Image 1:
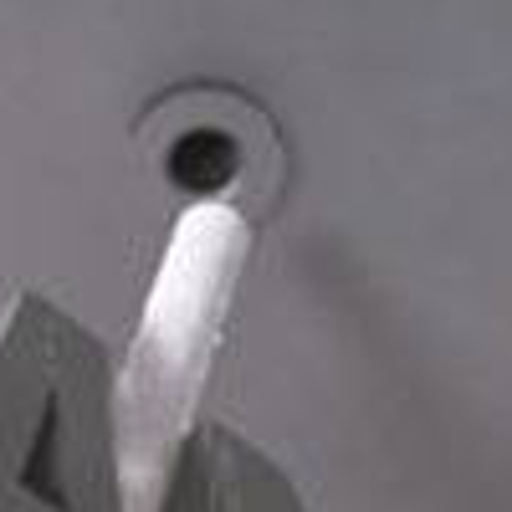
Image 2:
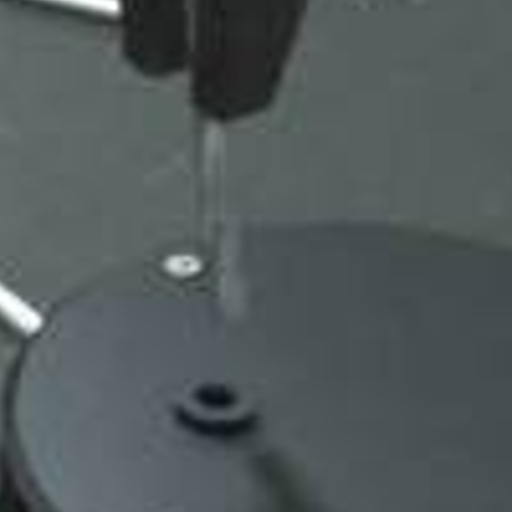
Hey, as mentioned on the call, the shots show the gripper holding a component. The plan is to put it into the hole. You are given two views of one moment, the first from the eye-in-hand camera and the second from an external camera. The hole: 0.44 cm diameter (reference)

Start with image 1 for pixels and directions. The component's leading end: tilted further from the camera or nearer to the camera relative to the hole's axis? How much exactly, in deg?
3° further
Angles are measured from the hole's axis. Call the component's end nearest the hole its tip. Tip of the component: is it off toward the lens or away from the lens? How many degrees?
Away from the lens, 3°
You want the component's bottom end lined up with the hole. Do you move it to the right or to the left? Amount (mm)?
0.1 mm left
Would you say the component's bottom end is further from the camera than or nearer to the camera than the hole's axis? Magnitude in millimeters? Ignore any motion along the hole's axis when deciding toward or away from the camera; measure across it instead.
0.1 mm nearer
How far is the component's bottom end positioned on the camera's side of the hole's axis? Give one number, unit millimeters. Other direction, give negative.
+0.1
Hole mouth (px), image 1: [204, 165]
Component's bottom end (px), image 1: [213, 236]
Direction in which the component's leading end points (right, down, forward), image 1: [0.14, -0.36, 0.92]
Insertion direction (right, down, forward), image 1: [-0.02, -0.40, 0.92]
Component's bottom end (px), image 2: [226, 313]
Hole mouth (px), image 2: [216, 396]
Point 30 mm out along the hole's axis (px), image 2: [240, 176]
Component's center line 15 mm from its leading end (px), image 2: [218, 197]
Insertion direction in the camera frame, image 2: [-0.02, 0.80, 0.60]
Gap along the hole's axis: 11.6 mm
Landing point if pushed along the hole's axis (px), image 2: [217, 395]
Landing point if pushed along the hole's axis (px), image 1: [206, 163]
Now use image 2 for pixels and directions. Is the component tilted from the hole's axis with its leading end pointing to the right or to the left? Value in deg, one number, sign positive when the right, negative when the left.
+9
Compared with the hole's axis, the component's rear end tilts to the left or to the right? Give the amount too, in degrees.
9° left
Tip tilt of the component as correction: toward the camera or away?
As correction, the tip should be tilted 3° away from the camera.
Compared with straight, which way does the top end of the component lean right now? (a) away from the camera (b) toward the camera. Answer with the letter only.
a
